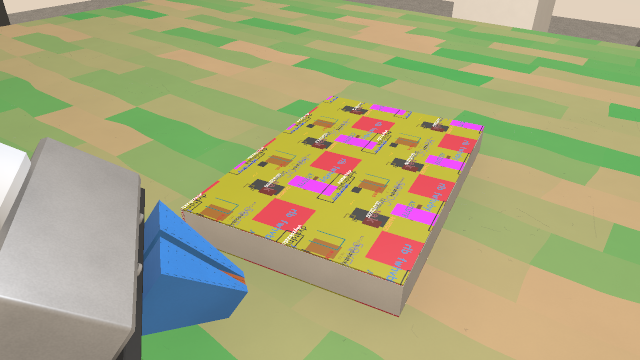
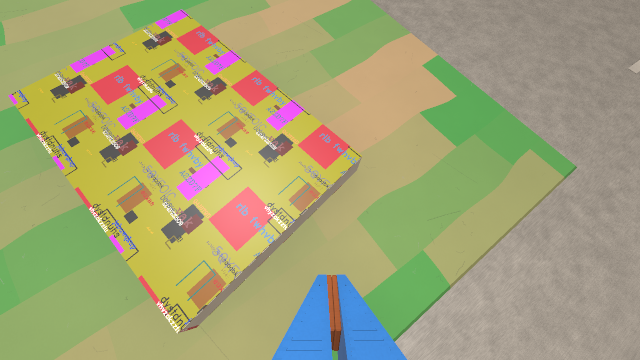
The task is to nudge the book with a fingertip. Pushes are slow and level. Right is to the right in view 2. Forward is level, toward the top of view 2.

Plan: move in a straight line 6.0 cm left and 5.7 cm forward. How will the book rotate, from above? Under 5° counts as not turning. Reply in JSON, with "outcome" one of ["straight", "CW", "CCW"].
{"outcome": "straight"}

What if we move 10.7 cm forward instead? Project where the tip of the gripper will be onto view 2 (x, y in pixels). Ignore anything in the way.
(328, 120)

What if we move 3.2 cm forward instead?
(329, 225)
